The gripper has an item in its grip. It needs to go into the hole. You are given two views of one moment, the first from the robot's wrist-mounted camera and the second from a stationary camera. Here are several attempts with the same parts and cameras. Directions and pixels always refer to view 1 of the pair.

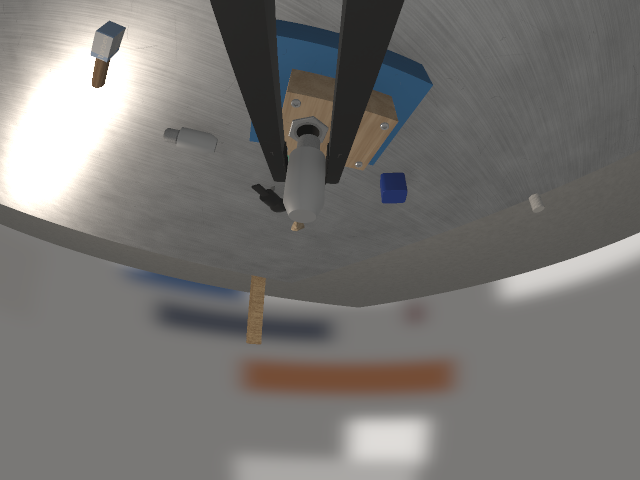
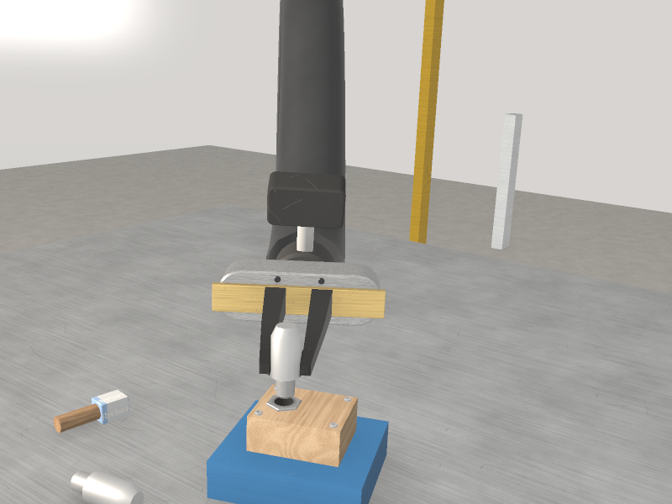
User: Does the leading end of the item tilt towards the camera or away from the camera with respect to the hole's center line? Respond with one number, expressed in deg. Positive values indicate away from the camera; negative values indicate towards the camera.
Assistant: 2
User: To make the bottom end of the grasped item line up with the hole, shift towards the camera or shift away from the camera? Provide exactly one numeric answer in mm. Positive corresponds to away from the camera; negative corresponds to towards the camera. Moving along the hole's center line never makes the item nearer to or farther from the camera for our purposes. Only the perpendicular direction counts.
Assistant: -1
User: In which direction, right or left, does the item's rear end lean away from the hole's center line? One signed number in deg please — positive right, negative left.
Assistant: -1
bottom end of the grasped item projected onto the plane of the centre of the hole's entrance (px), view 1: [309, 134]
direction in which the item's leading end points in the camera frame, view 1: [0.04, -0.91, 0.40]

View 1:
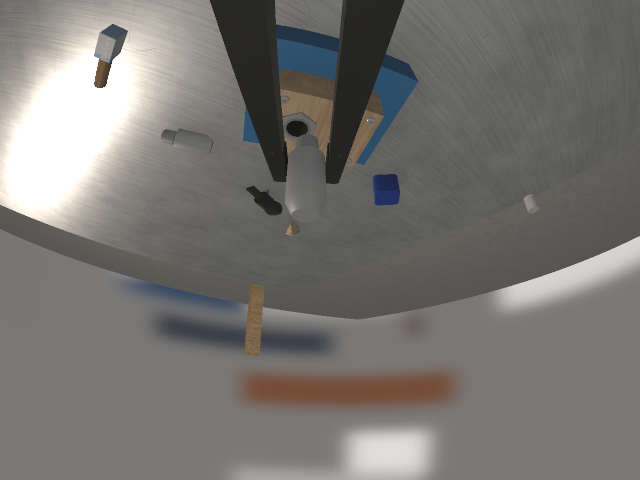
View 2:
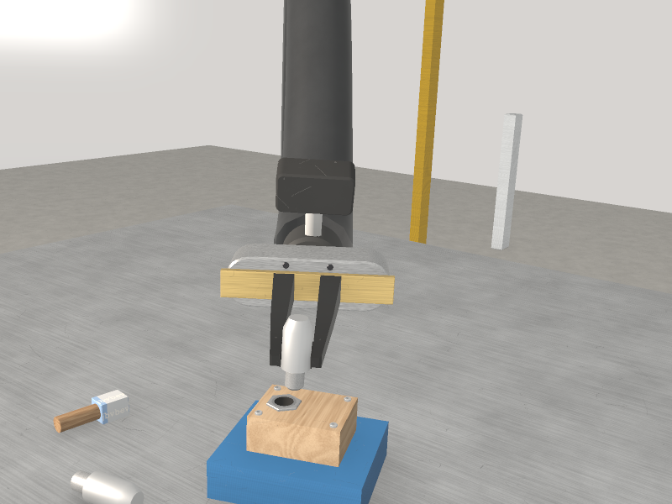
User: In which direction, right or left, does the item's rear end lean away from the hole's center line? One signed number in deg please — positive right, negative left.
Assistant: 2
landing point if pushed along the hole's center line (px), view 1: [308, 128]
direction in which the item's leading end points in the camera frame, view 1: [-0.01, -0.91, 0.42]

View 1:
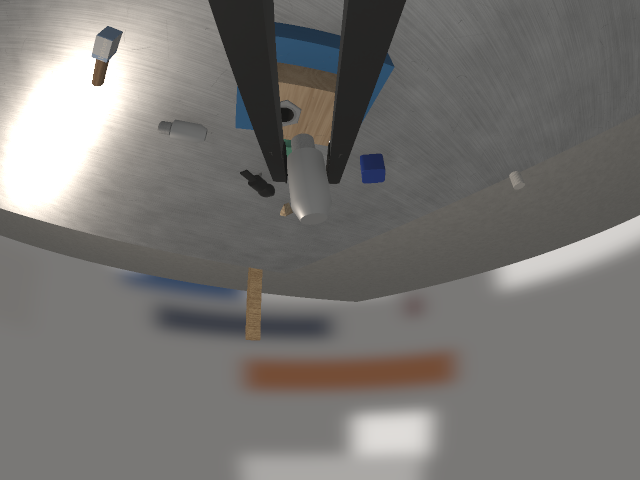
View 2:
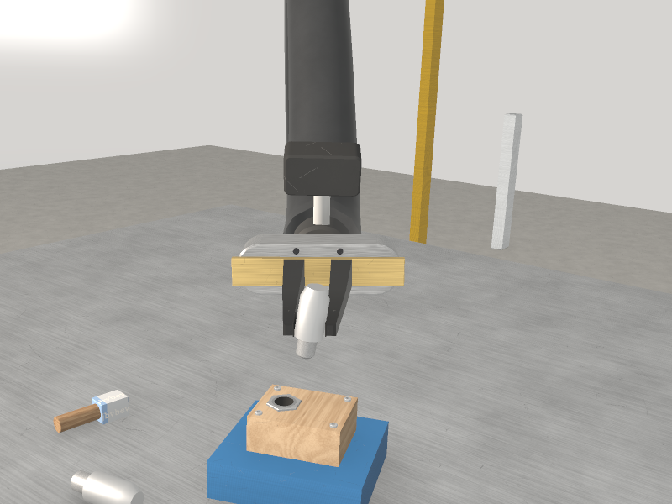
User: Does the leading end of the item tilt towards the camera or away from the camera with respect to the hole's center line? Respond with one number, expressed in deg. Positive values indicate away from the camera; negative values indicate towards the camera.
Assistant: -1
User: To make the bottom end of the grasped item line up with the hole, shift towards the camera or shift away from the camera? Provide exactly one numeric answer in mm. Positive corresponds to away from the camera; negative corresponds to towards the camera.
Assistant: 8
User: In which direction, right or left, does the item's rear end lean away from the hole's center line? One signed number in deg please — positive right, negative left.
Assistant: 8
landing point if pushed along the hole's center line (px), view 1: [303, 105]
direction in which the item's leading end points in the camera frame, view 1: [-0.14, -0.94, 0.32]

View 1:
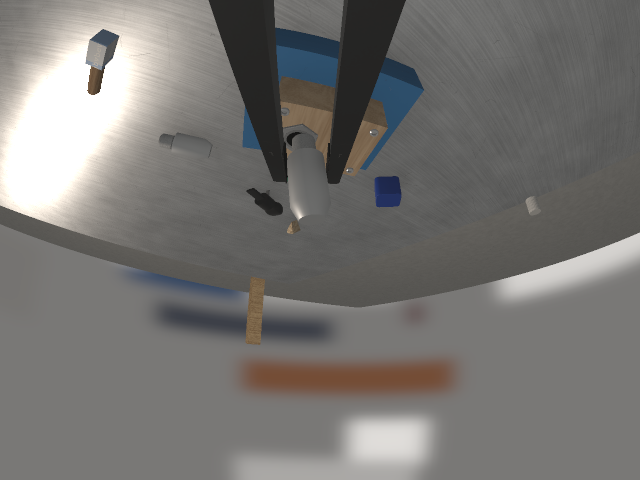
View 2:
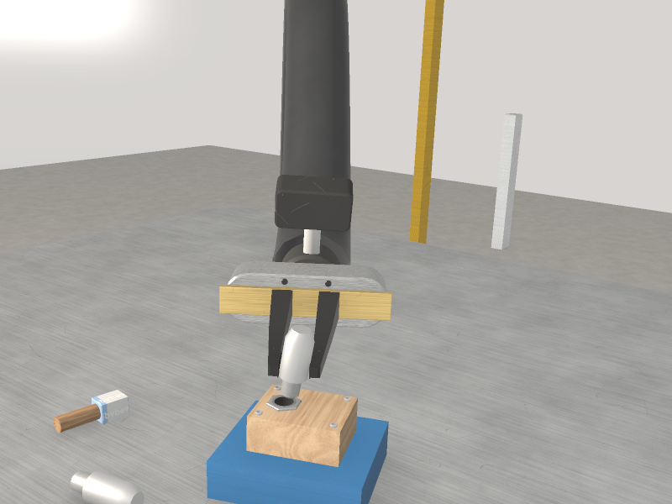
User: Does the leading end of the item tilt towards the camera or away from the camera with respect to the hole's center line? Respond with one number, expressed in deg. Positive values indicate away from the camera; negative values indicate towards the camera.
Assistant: -3
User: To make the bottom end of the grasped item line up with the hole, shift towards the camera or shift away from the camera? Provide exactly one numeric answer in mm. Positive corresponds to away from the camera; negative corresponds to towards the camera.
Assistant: 4
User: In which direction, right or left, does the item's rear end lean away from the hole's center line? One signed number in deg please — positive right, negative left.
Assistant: 9
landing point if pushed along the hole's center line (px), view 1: [303, 135]
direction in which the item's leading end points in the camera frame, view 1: [-0.12, -0.94, 0.31]

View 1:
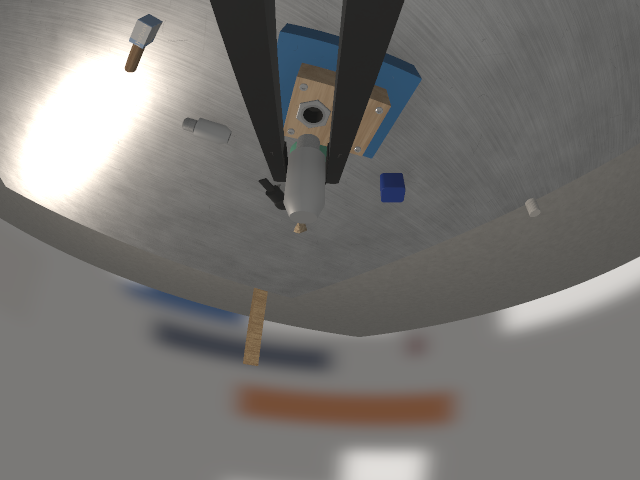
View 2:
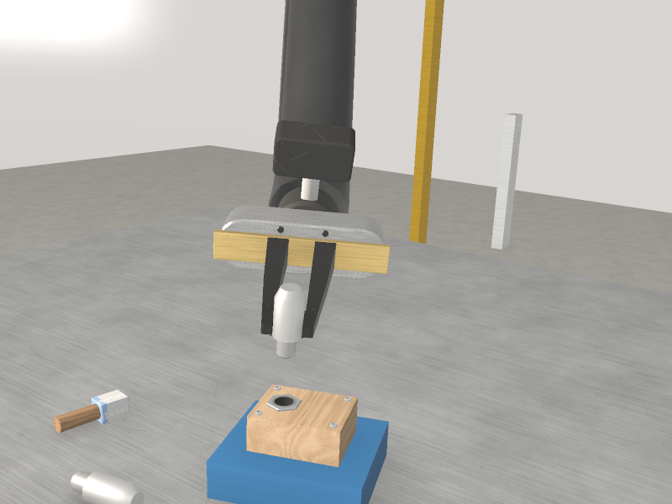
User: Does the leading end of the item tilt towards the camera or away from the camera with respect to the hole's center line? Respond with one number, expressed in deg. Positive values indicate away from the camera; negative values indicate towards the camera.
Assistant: -6
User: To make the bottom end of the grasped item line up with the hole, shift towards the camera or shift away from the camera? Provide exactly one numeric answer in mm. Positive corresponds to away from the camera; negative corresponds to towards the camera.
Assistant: 4
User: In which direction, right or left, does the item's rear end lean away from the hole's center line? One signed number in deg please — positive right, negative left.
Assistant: 3
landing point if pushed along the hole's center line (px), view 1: [313, 110]
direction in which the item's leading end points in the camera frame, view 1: [0.03, -0.93, 0.38]
